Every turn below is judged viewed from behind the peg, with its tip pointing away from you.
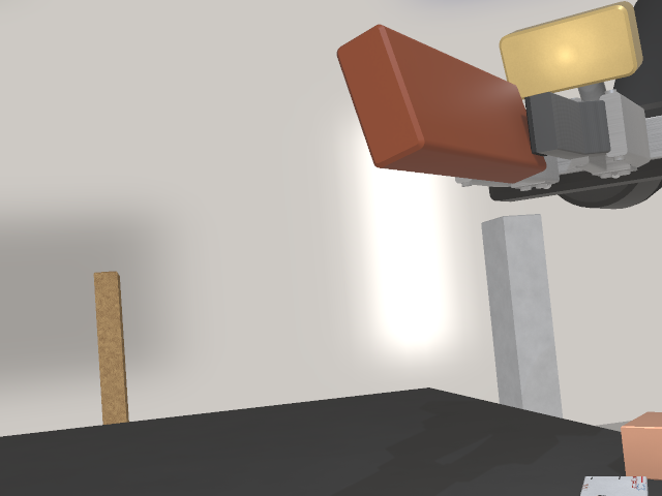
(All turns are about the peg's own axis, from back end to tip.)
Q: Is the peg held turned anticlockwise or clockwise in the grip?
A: clockwise
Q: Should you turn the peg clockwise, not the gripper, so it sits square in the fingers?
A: no
